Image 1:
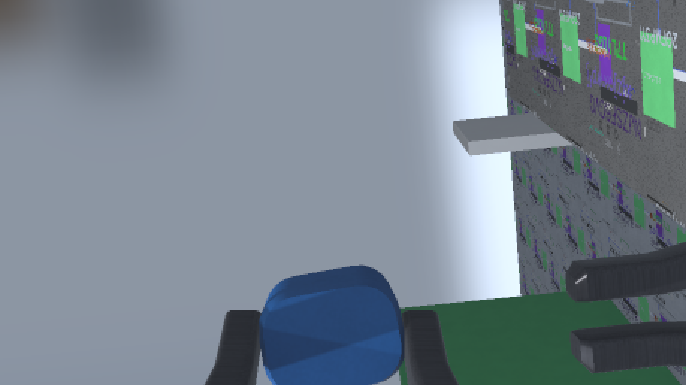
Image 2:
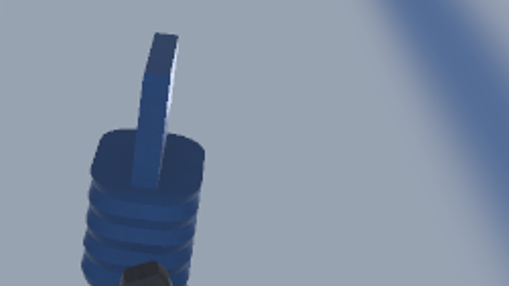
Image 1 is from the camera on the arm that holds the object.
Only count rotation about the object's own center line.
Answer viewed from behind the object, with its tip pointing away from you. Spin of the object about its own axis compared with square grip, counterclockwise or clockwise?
counterclockwise
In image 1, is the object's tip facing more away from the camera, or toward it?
away
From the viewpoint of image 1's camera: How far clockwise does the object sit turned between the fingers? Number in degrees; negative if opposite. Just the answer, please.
-10.0
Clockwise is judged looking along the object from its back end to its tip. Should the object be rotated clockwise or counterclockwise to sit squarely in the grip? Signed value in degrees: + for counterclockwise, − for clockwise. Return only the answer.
-10.0
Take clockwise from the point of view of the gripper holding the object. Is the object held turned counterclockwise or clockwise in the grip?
counterclockwise
